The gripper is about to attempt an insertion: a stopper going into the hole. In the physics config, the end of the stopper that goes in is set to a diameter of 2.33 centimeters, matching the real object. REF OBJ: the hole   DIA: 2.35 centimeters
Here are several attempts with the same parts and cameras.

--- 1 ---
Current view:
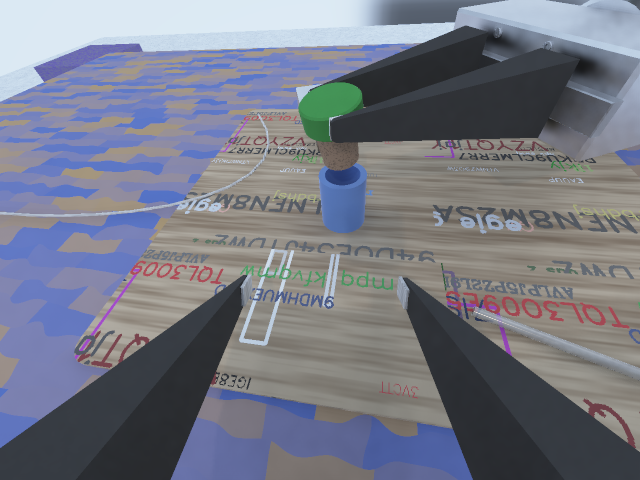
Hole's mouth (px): (342, 174)

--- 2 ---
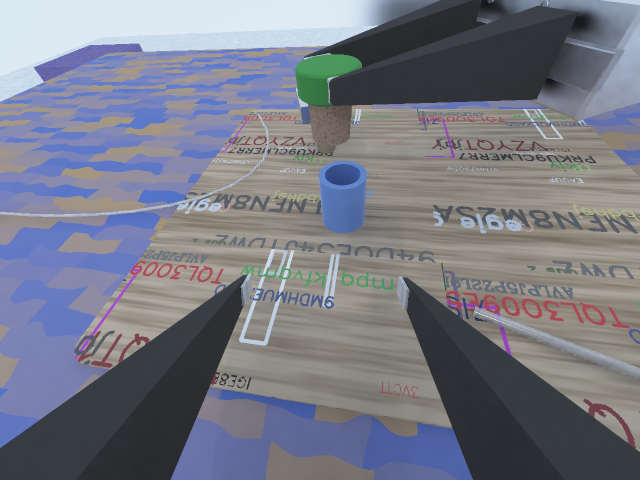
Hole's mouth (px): (342, 174)

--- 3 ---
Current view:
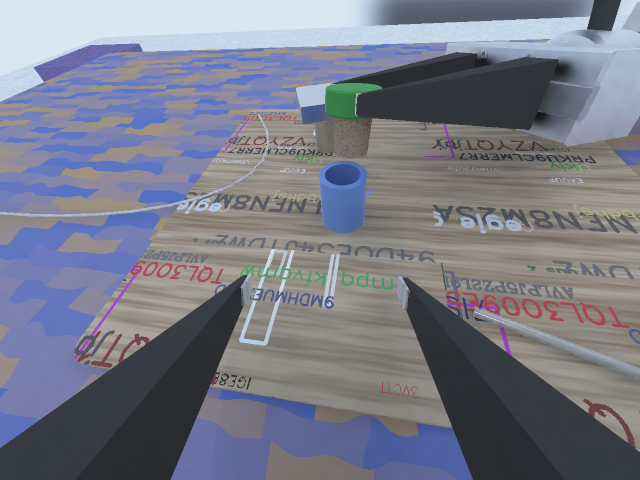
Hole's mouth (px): (342, 174)

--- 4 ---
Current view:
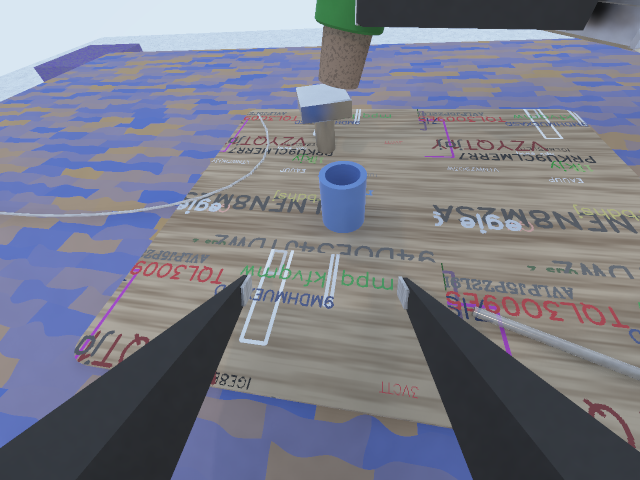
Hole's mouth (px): (342, 174)

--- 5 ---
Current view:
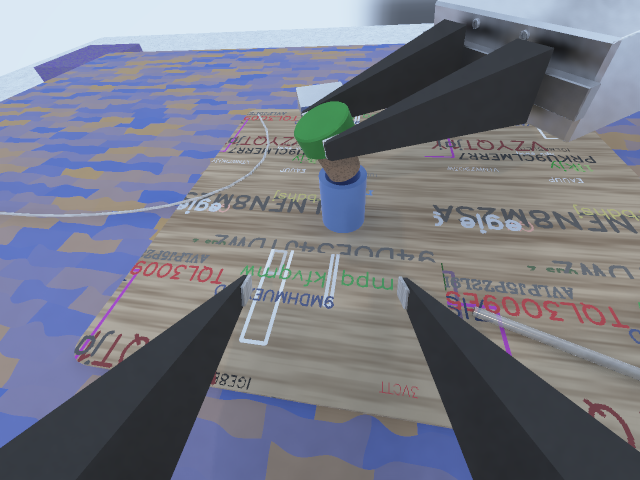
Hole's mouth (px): (342, 174)

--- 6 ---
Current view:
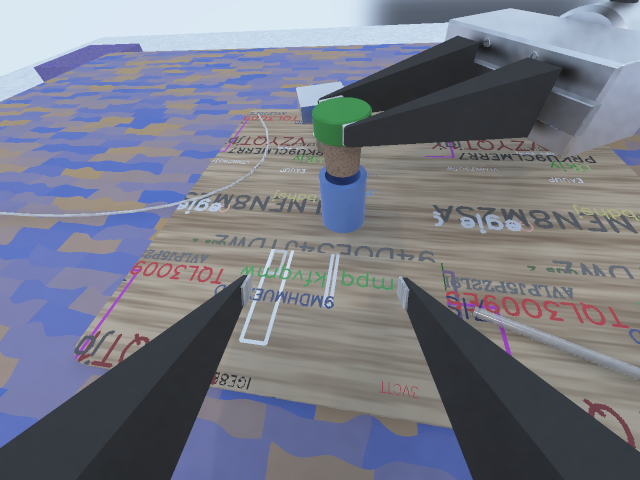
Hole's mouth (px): (342, 174)

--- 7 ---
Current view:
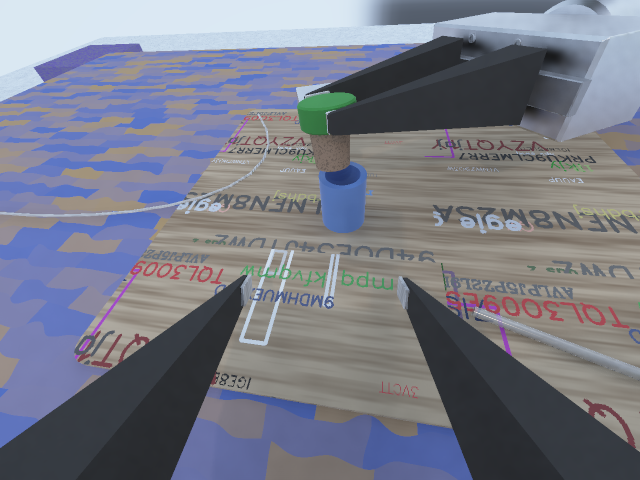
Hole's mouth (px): (342, 174)

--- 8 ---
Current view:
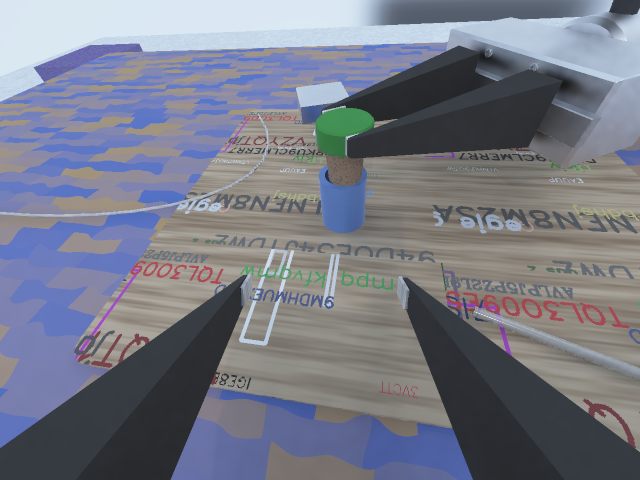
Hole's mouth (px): (342, 174)
